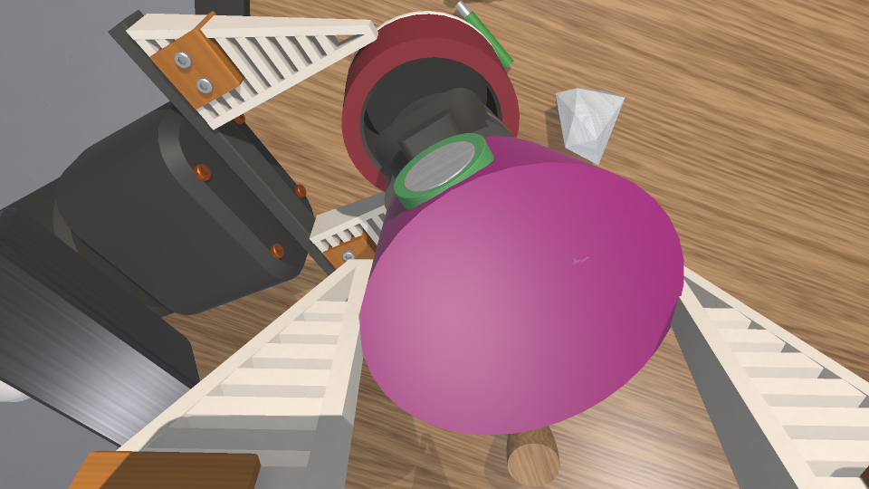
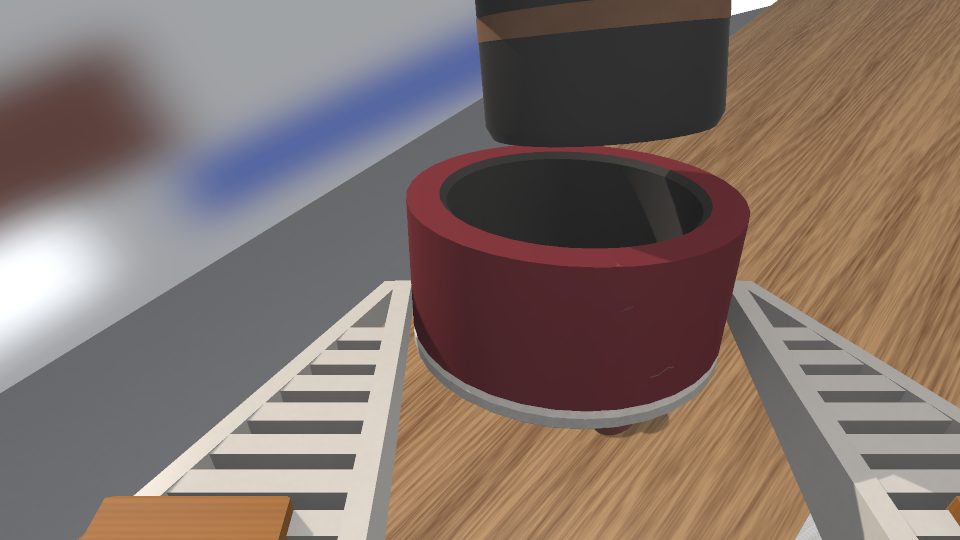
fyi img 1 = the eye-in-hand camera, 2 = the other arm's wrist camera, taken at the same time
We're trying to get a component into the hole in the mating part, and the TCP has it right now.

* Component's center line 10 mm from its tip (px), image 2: (599, 50)
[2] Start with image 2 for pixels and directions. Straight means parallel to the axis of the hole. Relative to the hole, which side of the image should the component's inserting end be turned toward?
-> Left
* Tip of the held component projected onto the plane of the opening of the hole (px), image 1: (440, 137)
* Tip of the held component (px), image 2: (601, 128)
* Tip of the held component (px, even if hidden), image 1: (444, 152)
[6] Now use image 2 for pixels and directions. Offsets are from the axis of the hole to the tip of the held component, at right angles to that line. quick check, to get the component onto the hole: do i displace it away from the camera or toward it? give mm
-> toward the camera, 1.7 mm
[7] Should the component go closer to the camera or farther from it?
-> Closer
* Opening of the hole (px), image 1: (431, 128)
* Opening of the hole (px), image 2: (572, 190)
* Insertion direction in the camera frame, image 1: [-0.08, -0.62, 0.78]
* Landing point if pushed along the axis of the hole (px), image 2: (595, 187)
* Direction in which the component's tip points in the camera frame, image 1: [-0.16, -0.49, 0.85]
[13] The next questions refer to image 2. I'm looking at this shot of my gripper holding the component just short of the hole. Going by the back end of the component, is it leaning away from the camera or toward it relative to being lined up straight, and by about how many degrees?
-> Away from the camera, 7°
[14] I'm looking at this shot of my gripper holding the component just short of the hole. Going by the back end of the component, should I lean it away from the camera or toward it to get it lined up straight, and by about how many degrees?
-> Toward the camera, 7°
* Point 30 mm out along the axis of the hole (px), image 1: (441, 189)
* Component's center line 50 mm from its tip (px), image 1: (492, 251)
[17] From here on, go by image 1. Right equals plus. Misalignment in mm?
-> 2.1 mm
